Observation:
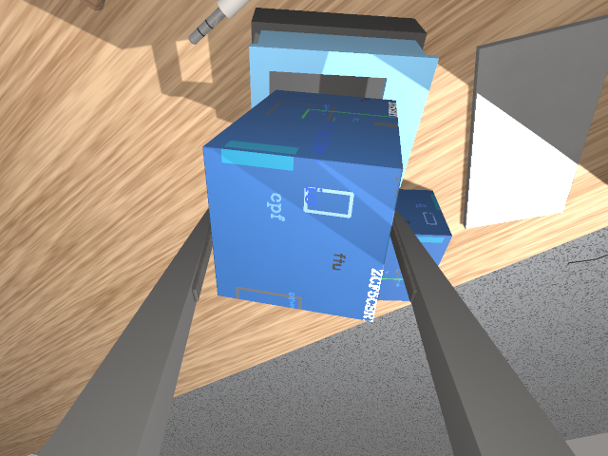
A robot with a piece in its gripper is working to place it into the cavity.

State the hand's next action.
Swing the piece's back end 10° right and 14° to the far side, pivoting on its tip. Roll it 2° clockwise, as seen from its back end. Move the piece 2 mm left and 2 mm to the far side. Then slide it straight in.
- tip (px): [329, 152]
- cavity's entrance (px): [322, 128]
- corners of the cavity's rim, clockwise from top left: [269, 71], [387, 78], [366, 175], [269, 170]
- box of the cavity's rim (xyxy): [269, 71, 387, 175]
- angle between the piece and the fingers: 14°
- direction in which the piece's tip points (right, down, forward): [0.19, -0.51, 0.84]
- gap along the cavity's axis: 30 mm
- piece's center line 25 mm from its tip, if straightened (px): [333, 180]
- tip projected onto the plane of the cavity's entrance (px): [326, 125]
